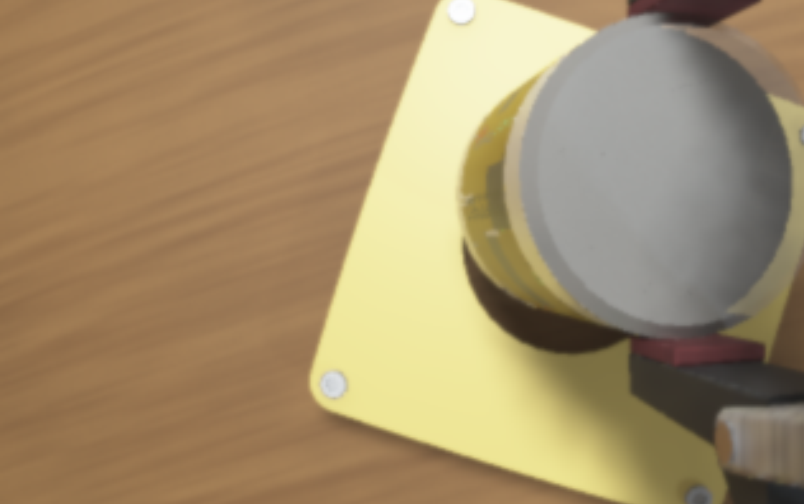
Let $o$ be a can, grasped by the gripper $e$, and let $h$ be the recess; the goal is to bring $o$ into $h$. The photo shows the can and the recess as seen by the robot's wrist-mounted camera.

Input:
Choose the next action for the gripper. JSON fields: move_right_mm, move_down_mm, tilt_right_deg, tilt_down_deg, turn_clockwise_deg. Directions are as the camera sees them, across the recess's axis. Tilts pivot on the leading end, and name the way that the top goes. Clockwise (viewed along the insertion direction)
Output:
{"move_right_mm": 1.3, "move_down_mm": 8.5, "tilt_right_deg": -12, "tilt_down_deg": -3, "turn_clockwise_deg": 0}

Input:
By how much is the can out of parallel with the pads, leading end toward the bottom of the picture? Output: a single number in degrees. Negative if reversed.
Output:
0

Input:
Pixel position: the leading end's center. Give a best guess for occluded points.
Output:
[569, 194]

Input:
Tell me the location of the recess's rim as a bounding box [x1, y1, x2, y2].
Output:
[462, 134, 680, 354]

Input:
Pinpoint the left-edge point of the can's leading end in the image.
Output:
[464, 192]

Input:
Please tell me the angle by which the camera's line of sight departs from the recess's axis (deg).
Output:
4°

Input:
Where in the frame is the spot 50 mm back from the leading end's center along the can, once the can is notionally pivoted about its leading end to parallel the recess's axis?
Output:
[584, 157]

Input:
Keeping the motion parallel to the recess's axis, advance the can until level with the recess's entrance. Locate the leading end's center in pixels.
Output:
[566, 203]
